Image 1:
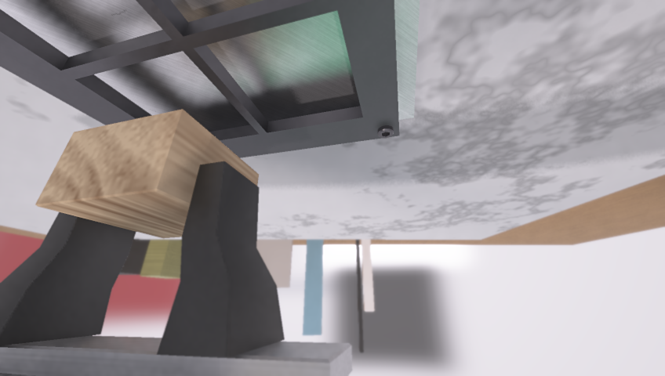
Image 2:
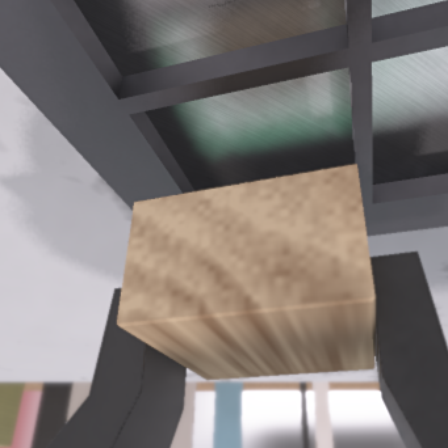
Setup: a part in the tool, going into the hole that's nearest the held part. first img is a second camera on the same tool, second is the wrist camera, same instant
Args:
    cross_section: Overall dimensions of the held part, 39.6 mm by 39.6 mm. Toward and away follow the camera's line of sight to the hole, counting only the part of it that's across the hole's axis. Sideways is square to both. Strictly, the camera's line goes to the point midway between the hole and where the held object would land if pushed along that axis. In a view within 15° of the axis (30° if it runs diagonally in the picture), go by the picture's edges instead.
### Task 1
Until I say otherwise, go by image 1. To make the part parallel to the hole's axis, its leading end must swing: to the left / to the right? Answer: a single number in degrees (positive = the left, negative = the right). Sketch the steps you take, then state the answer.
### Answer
Leading end at (180, 155)
20 mm back along its center line: (164, 208)
If it were straight, that would be at (165, 208)
The difference has a component of 1.0 px to the left
At about 3.68 px/mm, that's 1.0 / 3.68 = 0.3 mm
Its back end leans asin(0.3 / 20) = 1° that way, so its leading end points to the right
Final answer: 1

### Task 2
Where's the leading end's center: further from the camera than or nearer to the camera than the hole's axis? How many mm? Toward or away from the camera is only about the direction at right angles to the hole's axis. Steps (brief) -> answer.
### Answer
Image 1: leading end at (180, 155), hole at (180, 110)
Image 2: leading end at (265, 241), hole at (260, 167)
Let g be the gap along the axis, d the offset away from image 1's camera, and s the offset to the right in image 1
s ≈ 3.7 mm
In image 1 it looks 15.0 mm out along the axis: 0.83 g + 0.55 d - 0.01 s = 15.0
In image 2 it looks 1.0 mm across the axis (right is positive): -0.6 d + 0.8 s = 1.0
Solving: g = 16.0 mm, d = 3.3 mm
Final answer: 3.3 mm further

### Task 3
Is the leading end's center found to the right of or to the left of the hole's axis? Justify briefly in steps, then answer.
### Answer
Leading end at (180, 155), hole at (180, 110)
Gap along the axis ≈ 15.9 mm
Pushed straight in, it lands at (190, 119)
Its miss has a component of 11.8 px to the right
Scale that way ≈ 3.22 px/mm
Offset = 11.8 / 3.22 = 3.7 mm
Final answer: Right

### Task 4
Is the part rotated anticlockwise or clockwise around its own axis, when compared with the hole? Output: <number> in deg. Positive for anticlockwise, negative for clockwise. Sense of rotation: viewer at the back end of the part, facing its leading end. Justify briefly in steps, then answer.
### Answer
Across its leading end, its midline runs from (126, 121) to (216, 178)
Matched to the hole, that would run from (126, 121) to (216, 178)
So it's rolled about 0°
Final answer: 0
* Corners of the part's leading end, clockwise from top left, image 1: (77, 131), (182, 109), (257, 173), (178, 183)
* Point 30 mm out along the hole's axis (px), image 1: (157, 186)
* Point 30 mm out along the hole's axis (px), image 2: (261, 293)
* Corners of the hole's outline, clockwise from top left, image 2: (128, 114), (350, 67), (358, 205), (206, 227)
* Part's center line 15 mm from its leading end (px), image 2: (266, 306)
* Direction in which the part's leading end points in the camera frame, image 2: [-0.01, -0.91, 0.42]
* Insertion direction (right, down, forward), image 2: [0.00, -0.92, 0.39]
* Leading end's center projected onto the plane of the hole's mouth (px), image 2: (264, 181)

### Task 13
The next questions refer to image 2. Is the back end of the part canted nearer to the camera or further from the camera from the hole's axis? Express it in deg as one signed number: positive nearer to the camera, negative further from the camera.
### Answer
2

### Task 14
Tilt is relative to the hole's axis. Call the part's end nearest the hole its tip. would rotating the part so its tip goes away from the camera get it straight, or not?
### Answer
no
